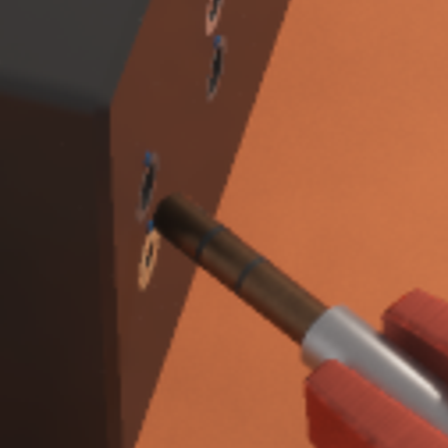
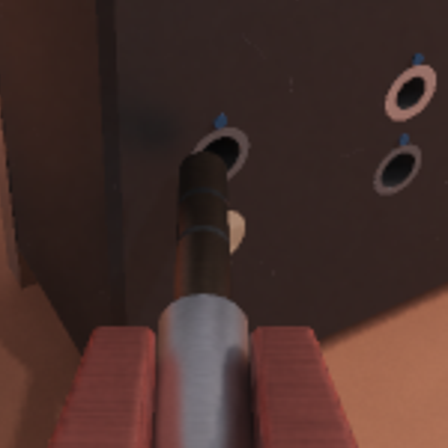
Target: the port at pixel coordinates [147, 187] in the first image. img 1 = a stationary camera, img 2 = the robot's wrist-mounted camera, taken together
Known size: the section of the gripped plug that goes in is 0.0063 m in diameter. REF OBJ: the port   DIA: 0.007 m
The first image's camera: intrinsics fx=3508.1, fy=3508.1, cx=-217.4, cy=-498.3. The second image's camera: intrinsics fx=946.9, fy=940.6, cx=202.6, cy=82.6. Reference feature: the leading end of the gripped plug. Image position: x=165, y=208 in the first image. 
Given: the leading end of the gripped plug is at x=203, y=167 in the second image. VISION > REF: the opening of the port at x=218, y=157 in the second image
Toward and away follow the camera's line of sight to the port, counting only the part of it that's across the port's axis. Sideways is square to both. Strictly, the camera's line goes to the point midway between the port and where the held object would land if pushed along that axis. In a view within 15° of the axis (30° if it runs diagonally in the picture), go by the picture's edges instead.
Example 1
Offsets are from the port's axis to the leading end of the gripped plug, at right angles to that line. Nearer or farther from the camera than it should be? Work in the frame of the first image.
nearer
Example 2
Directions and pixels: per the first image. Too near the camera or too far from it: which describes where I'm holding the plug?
Too near the camera.
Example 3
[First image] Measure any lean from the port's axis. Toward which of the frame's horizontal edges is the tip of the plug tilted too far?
Toward the top edge
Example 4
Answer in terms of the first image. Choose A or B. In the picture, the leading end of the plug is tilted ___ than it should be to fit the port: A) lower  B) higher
B
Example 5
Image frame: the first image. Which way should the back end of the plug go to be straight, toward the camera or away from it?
Away from the camera, by 22°.
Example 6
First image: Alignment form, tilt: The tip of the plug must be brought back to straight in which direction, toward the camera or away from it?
The tip must be brought back 22° toward the camera.
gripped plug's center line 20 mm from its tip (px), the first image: x=270, y=292
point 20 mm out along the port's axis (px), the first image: x=289, y=222
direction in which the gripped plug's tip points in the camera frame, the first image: [-0.63, -0.42, 0.66]
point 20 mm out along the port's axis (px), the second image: x=300, y=244
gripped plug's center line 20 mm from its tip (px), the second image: x=203, y=266
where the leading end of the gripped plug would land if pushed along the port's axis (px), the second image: x=188, y=151
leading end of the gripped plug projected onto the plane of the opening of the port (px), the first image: x=137, y=201
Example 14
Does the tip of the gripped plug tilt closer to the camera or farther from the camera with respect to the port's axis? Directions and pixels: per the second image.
farther
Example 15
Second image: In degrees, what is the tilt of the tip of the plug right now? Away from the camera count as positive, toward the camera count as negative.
+21°
